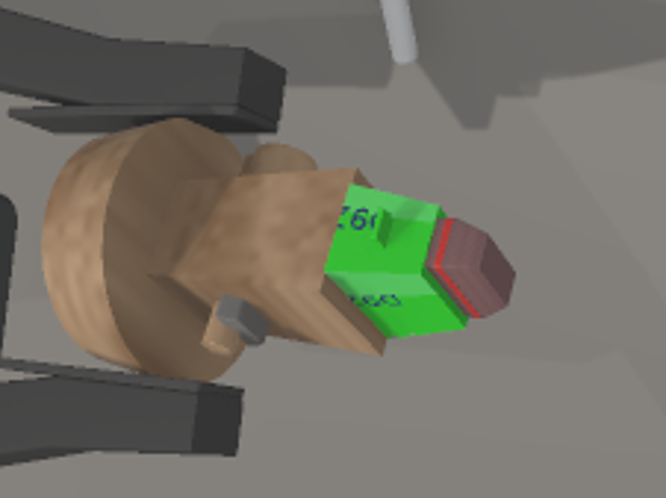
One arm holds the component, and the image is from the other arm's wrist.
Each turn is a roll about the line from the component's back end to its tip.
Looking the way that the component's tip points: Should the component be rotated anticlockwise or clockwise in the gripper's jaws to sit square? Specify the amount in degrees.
18° clockwise
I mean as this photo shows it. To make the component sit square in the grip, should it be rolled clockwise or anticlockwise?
anticlockwise
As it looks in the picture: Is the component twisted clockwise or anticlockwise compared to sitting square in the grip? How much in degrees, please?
18° clockwise
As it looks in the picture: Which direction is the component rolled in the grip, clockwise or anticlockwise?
clockwise
